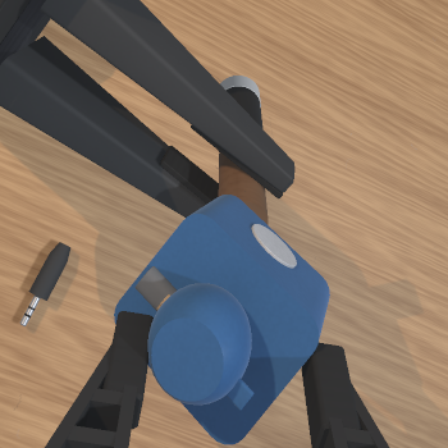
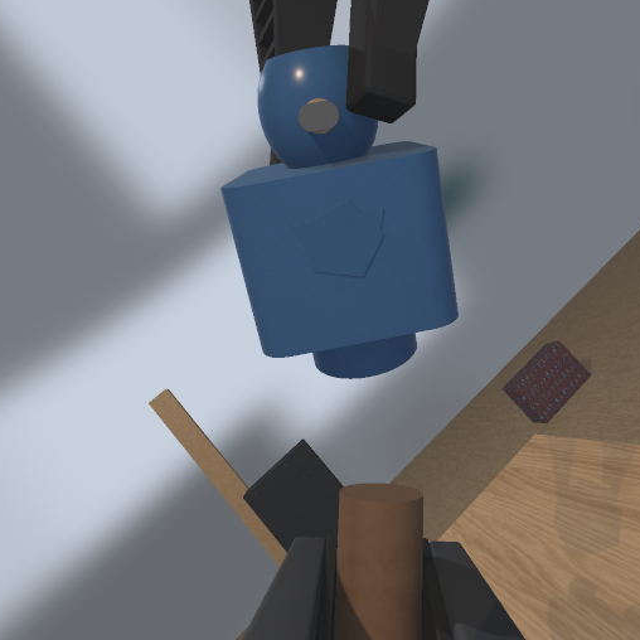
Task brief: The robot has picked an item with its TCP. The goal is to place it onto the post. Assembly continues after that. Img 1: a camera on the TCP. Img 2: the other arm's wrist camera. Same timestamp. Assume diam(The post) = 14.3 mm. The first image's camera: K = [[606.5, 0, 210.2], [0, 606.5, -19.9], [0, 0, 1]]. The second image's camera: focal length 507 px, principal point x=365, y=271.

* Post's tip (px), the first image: x=243, y=222
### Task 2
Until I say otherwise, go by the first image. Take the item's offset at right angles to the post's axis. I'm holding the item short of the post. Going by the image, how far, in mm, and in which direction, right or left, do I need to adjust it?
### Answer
0.9 mm, left
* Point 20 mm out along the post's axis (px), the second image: x=384, y=372
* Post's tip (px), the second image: x=381, y=491
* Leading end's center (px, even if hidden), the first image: x=248, y=274
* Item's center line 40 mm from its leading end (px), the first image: x=202, y=337
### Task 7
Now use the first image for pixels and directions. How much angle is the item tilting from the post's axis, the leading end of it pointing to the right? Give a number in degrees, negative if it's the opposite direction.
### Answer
13
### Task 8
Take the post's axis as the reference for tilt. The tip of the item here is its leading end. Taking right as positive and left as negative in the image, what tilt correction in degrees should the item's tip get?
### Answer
-13°
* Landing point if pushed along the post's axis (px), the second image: x=361, y=493
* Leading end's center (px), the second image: x=365, y=352
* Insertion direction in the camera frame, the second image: [-0.04, 0.98, -0.20]
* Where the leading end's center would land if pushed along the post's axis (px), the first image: x=245, y=211
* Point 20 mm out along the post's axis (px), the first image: x=245, y=277
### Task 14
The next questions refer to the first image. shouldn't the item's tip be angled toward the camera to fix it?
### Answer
yes
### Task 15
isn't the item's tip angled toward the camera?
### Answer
no
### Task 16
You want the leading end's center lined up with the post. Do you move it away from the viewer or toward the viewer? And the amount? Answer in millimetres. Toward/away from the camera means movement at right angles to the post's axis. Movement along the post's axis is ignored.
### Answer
Away, 3.8 mm
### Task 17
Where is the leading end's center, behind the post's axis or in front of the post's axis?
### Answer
In front
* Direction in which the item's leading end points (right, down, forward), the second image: [0.17, 0.94, 0.29]
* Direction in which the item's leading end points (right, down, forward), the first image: [0.27, 0.17, 0.95]
